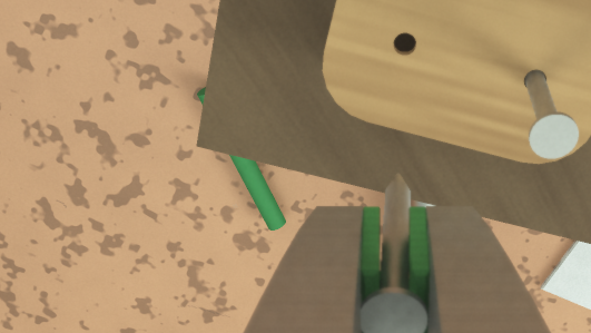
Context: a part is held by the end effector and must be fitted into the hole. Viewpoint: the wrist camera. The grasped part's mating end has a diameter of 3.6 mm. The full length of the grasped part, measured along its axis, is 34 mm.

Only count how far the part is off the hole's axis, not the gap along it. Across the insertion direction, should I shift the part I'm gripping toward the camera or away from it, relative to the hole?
I should shift it toward the camera.
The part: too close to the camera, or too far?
Too far
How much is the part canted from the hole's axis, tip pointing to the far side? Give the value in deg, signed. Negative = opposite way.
0
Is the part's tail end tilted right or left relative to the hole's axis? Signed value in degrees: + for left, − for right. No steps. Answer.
1
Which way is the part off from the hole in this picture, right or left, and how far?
Left, 1.5 mm
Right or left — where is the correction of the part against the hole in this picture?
Right
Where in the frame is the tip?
(398, 174)
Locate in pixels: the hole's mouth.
(404, 44)
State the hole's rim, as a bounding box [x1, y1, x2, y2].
[393, 33, 416, 55]
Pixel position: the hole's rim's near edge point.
(404, 32)
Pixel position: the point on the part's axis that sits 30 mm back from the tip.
(393, 297)
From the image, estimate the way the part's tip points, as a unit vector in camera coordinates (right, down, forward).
[0.03, -0.60, 0.80]
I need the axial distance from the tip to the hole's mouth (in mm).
37.2 mm
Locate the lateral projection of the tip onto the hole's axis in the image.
(407, 139)
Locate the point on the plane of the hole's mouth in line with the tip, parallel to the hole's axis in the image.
(397, 74)
